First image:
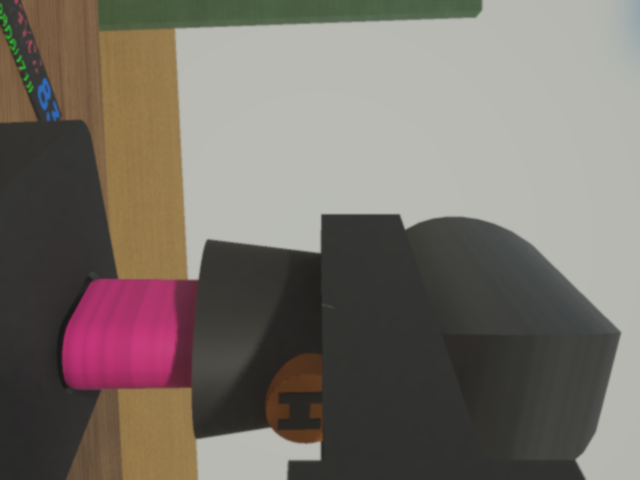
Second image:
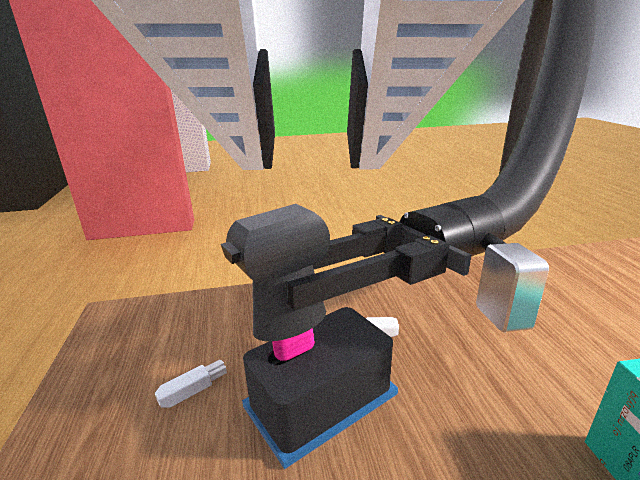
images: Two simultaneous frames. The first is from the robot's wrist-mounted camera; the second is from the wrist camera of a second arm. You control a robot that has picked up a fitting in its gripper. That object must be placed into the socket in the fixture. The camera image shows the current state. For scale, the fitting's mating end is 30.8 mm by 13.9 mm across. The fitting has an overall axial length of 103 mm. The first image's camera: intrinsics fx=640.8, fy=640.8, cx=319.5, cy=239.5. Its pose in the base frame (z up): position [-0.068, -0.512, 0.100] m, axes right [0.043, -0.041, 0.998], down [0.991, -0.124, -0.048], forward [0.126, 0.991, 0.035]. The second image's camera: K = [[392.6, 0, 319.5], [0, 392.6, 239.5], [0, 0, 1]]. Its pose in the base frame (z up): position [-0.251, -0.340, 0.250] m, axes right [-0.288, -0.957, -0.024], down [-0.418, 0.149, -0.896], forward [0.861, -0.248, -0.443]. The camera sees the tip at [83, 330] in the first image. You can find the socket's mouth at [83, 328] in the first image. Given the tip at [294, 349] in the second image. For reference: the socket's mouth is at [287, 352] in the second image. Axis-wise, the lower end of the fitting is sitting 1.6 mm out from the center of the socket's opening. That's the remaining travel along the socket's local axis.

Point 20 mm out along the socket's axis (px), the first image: [177, 323]
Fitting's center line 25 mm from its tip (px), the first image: [205, 329]
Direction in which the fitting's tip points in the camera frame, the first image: [-1.00, -0.01, -0.10]
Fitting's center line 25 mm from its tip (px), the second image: [290, 320]
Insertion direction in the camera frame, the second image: [0.02, 0.90, 0.44]
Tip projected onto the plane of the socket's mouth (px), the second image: [295, 351]
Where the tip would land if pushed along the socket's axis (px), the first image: [75, 331]
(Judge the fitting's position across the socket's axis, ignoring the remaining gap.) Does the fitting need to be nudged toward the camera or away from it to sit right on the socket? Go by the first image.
Away from it
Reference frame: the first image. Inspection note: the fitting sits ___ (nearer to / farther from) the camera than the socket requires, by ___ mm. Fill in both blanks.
Nearer to, 5.1 mm
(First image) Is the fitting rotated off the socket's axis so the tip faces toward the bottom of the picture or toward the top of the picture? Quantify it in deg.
3° up
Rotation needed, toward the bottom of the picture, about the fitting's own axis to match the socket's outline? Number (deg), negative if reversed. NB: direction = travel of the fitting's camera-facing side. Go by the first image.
3
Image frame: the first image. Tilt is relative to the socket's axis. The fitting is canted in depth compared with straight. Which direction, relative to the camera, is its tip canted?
Toward the camera
